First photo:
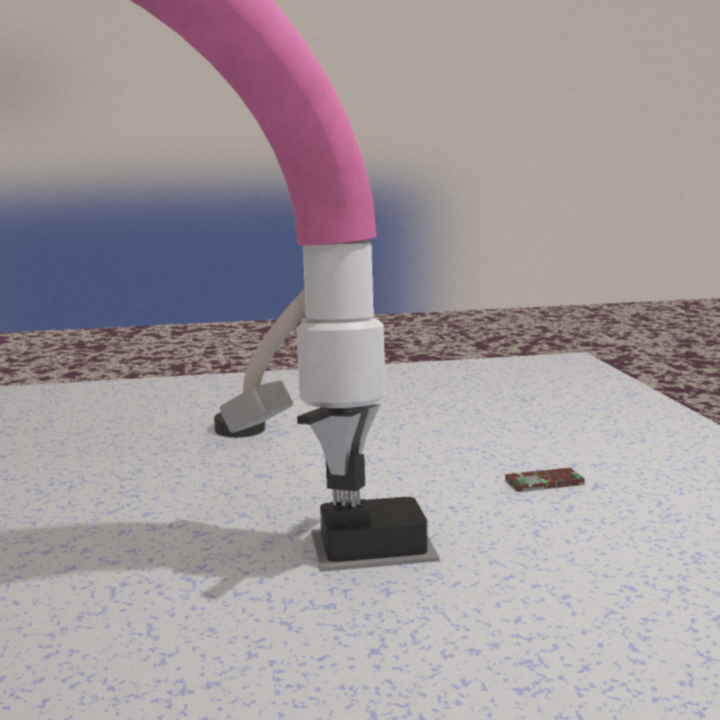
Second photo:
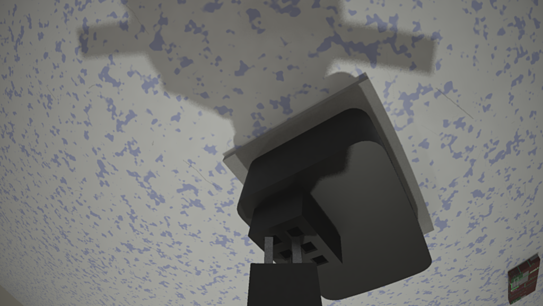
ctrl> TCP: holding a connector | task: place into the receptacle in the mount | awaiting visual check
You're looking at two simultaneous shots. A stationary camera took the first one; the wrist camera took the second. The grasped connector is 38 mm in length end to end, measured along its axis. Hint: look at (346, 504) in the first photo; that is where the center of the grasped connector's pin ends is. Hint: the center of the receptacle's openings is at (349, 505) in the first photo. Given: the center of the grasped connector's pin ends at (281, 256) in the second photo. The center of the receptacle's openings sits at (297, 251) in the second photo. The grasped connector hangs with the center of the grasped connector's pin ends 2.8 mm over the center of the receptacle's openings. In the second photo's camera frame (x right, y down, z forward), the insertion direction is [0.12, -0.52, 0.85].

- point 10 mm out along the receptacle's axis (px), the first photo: (349, 493)
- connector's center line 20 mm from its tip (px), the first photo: (345, 478)
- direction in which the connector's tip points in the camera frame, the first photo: [0.03, 0.99, 0.12]
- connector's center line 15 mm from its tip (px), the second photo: (282, 295)
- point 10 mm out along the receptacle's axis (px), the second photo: (295, 276)
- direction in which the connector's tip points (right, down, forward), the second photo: [0.01, -0.46, 0.89]
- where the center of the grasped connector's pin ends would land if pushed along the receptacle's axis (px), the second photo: (282, 250)
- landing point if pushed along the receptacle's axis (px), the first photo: (346, 507)
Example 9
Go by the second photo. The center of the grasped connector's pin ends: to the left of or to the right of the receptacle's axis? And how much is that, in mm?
left, 4.9 mm
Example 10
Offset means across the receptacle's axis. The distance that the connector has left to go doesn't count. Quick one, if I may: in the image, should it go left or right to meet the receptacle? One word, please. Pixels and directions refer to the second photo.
right
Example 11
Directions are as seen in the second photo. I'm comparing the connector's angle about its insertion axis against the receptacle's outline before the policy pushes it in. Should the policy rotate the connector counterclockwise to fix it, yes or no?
Yes.
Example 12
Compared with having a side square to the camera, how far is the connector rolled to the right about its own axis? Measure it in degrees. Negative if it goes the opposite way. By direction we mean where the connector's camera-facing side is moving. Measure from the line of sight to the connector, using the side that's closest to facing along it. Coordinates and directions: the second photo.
1.8
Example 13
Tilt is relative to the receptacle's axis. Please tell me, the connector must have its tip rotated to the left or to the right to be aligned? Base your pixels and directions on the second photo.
To the right.
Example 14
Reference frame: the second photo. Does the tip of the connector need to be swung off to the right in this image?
Yes.
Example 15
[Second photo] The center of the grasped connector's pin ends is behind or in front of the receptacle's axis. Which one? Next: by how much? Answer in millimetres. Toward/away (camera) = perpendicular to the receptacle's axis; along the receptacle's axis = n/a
in front, 0.1 mm
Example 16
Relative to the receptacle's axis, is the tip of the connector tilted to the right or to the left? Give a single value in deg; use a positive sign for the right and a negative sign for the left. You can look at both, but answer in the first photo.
1.0
